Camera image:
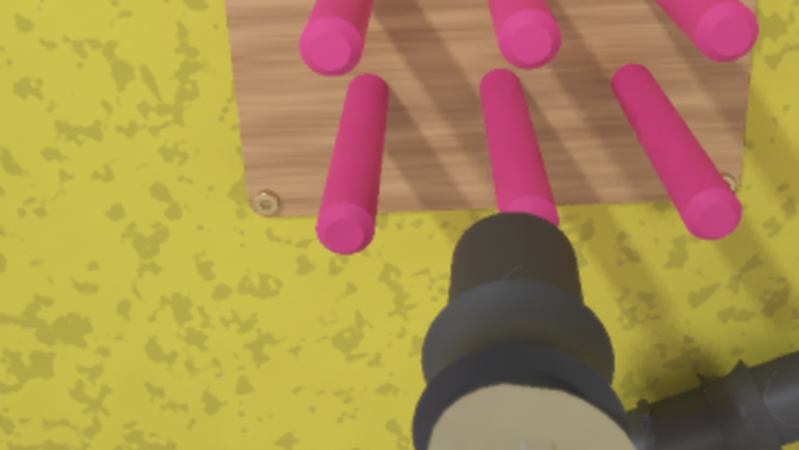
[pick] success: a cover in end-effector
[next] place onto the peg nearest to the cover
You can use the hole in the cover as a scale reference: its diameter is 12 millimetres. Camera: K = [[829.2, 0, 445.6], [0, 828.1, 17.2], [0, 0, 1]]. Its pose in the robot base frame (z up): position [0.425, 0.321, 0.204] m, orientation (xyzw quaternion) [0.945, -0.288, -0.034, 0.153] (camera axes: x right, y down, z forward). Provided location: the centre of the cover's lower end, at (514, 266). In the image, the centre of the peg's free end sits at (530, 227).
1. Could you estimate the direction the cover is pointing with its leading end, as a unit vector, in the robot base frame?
[0.05, -0.07, -1.00]

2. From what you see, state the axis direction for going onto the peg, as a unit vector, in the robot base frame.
[0.00, 0.00, -1.00]

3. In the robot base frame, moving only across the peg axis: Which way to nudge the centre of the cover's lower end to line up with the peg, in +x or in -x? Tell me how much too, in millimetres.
+x, 3.5 mm

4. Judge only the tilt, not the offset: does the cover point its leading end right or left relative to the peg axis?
Right

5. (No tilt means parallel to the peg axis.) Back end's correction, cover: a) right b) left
a

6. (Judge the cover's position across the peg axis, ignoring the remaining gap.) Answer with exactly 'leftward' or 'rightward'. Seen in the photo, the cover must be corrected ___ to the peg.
rightward

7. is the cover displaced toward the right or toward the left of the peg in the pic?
toward the left

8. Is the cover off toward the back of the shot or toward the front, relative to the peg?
Toward the front

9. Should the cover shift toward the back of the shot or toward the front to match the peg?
Toward the back

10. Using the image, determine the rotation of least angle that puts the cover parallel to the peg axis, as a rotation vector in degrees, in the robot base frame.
[4, 3, 0]

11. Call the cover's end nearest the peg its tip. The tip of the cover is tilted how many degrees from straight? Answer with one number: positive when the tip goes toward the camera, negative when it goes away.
-3°
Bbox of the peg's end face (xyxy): [512, 211, 549, 244]
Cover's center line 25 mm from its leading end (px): (517, 366)
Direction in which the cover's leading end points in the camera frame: [0.06, -0.28, 0.96]
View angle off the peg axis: 33 degrees
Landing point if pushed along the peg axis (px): (507, 226)
